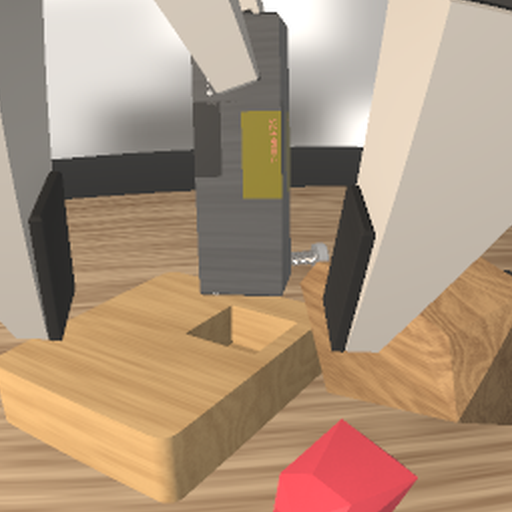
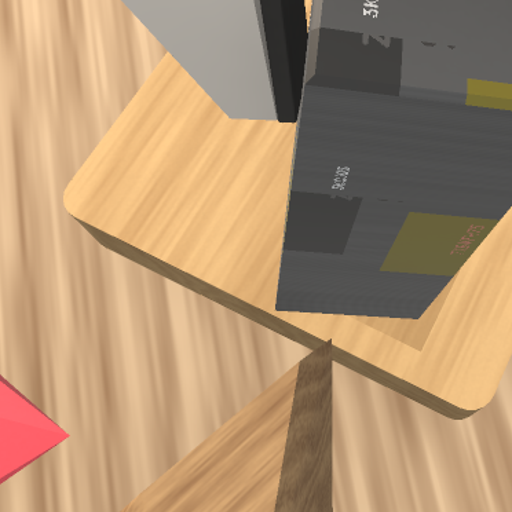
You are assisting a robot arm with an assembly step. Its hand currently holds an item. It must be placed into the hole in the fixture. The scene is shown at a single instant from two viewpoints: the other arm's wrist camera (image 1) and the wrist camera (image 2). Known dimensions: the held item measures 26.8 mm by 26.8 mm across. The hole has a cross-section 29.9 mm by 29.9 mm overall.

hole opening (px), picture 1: [242, 327]
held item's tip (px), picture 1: [247, 285]
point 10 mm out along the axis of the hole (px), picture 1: [241, 302]
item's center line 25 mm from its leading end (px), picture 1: [246, 212]
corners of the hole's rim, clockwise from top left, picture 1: [184, 333], [231, 305], [297, 322], [254, 354]
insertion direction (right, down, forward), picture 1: [0.01, 0.88, 0.47]
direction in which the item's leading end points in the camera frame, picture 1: [0.02, 0.93, 0.37]
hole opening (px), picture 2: [390, 259]
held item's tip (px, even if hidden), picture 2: [352, 247]
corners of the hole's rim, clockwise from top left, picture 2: [361, 174], [478, 231], [420, 351], [295, 290]
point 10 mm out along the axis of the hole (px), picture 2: [391, 247]
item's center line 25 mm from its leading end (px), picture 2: [369, 203]
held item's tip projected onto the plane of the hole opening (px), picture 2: [352, 273]
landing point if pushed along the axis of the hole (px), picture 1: [247, 338]
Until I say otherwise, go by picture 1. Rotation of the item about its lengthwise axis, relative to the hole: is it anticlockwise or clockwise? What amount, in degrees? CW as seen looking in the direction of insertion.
24° anticlockwise
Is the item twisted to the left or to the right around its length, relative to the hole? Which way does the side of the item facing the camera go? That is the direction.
right
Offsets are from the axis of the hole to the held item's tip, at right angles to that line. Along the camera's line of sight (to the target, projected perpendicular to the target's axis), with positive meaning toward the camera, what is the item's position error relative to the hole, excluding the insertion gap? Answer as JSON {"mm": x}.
{"mm": 8}
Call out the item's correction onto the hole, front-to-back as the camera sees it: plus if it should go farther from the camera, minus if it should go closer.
+8 mm
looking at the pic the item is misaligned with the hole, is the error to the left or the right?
to the right
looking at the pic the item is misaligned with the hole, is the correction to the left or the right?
to the left
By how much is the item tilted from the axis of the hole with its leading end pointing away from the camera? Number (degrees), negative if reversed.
-7
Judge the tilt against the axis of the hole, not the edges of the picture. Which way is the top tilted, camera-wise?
Away from the camera.
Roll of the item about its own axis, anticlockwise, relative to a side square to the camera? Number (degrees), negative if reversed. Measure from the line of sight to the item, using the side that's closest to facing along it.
-10
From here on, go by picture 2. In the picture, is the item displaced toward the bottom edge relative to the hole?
Yes
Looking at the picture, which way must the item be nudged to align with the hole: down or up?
Up
